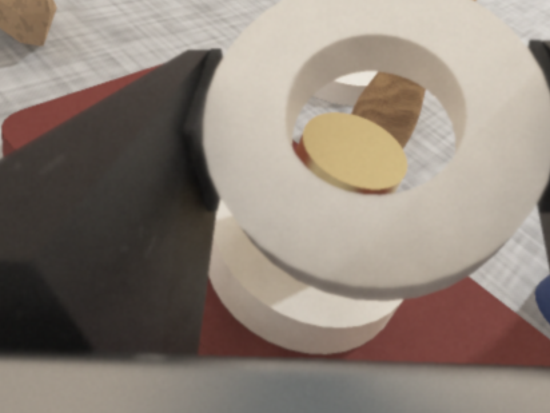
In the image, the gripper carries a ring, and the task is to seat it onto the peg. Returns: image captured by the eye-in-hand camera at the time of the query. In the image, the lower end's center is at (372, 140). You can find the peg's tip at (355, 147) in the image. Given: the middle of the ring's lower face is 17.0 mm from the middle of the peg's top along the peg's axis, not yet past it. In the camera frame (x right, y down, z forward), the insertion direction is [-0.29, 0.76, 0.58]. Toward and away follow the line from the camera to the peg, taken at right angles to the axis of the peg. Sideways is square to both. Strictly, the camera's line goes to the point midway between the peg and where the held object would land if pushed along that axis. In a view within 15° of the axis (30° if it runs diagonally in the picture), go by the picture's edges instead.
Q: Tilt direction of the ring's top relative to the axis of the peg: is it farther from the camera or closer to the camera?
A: closer
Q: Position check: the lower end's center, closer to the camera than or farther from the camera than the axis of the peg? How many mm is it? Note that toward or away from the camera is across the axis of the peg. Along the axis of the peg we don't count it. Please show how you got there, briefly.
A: Lower end at (372, 140), peg at (355, 147)
Gap along the axis ≈ 17.0 mm
Pushed straight on, it lands at (337, 212)
Its miss has a component of 65.4 px closer to the camera
Scale that way ≈ 3.4 px/mm
Offset = 65.4 / 3.4 = 19.2 mm
Answer: closer, 19.2 mm
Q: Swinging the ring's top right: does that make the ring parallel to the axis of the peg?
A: yes
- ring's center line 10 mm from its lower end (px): (373, 110)
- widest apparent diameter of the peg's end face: 111 px
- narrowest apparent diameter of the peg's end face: 66 px
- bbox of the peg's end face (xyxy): [302, 112, 407, 188]
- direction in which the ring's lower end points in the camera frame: [0.09, 0.46, 0.88]
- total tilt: 33°
